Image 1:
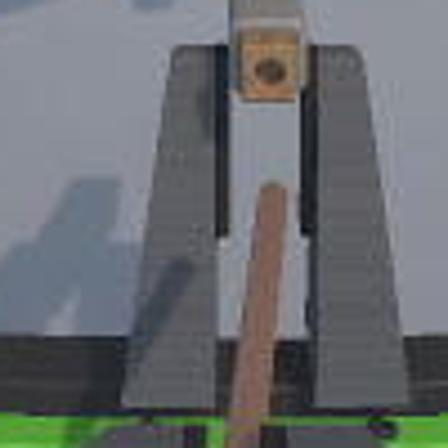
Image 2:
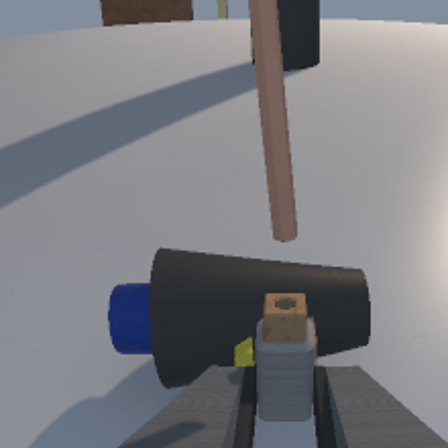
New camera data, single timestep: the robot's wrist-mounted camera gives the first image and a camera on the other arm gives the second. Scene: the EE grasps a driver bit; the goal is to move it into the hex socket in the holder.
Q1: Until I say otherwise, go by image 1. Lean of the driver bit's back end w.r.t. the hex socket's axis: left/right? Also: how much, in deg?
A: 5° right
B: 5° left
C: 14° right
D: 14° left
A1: B
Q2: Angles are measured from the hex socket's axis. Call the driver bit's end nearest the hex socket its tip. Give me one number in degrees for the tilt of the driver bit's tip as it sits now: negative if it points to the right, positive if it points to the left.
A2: -5°
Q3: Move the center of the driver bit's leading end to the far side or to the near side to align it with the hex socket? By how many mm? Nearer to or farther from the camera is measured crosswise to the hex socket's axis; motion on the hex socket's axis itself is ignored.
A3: Near side, 8 mm
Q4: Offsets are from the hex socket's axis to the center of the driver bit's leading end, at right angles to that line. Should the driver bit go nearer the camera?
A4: Yes
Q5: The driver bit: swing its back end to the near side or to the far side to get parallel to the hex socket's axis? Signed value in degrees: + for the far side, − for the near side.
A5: -3
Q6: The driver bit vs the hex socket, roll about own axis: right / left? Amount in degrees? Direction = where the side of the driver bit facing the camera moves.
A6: Unclear from this view: somewhere between 1° right and 39° right. I'd look again from closer, or from another side.
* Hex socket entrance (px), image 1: (269, 74)
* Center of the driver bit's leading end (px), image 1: (273, 192)
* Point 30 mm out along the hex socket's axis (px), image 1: (278, 186)
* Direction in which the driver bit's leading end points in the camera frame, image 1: [0.10, -0.41, 0.91]
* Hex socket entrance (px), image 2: (285, 302)
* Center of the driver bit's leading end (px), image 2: (285, 237)
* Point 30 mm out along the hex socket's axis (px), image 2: (285, 129)
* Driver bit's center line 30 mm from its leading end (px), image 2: (264, 26)
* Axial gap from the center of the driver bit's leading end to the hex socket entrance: 16 mm
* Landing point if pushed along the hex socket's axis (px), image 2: (285, 328)
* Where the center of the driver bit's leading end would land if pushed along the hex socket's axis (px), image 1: (269, 135)
